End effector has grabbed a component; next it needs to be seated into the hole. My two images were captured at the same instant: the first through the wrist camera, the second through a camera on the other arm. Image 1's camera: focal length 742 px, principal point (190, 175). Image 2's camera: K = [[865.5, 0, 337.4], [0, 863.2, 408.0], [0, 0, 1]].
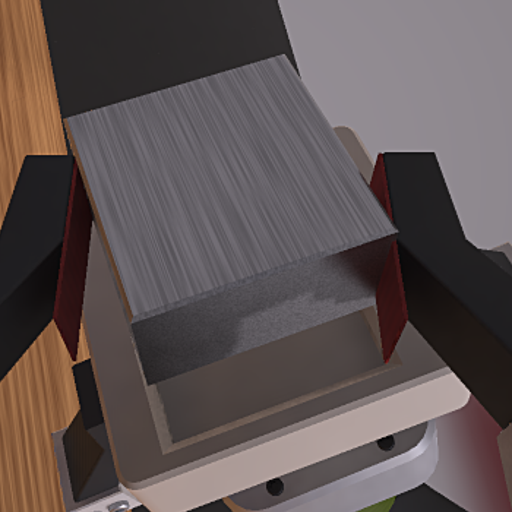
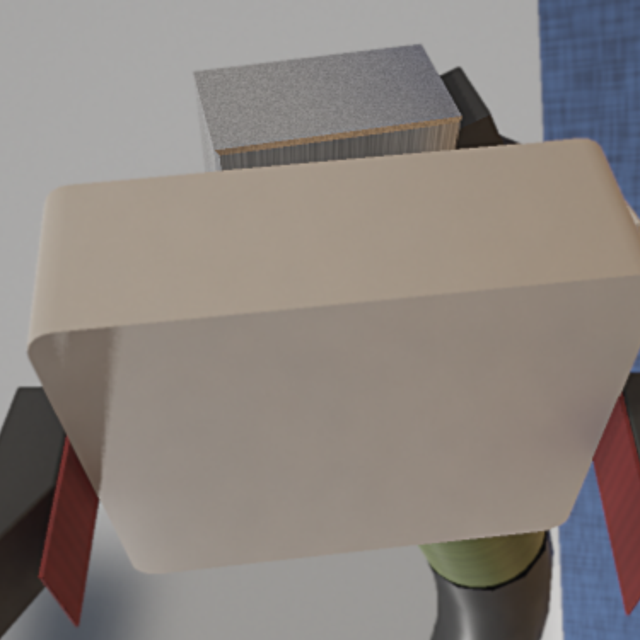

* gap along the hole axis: 24.7 mm
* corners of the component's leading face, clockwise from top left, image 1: (89, 198), (278, 139), (372, 303), (150, 382)
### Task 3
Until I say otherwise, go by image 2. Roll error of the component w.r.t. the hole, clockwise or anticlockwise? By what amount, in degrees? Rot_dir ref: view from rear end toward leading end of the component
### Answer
3 deg anticlockwise
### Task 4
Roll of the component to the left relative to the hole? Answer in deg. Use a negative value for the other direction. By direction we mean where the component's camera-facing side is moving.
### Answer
-3
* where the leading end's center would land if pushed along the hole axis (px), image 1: (240, 306)
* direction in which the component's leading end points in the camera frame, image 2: [0.25, 0.79, -0.57]
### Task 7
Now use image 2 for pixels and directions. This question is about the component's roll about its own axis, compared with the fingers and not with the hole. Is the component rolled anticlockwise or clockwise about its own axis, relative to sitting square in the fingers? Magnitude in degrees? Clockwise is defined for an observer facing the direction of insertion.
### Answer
21 deg anticlockwise
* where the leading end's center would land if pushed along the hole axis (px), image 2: (355, 334)
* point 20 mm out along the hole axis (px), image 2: (338, 246)
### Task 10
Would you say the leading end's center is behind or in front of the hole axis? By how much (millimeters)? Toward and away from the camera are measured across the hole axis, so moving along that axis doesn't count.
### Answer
1.0 mm behind
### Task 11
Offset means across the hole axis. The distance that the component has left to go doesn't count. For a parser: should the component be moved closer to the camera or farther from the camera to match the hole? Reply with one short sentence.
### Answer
It should be moved closer to the camera.
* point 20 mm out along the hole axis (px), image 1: (227, 255)
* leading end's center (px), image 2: (338, 231)
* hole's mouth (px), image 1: (241, 301)
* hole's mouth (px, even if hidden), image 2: (352, 331)
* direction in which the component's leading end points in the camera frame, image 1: [0.06, 0.61, 0.79]
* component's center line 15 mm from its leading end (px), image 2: (319, 179)
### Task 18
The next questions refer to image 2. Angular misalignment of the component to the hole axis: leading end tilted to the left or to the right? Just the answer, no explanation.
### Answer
right
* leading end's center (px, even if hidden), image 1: (221, 247)
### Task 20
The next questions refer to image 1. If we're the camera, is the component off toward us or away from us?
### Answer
toward us
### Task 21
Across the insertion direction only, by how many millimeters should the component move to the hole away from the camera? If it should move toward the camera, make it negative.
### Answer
+1.0 mm
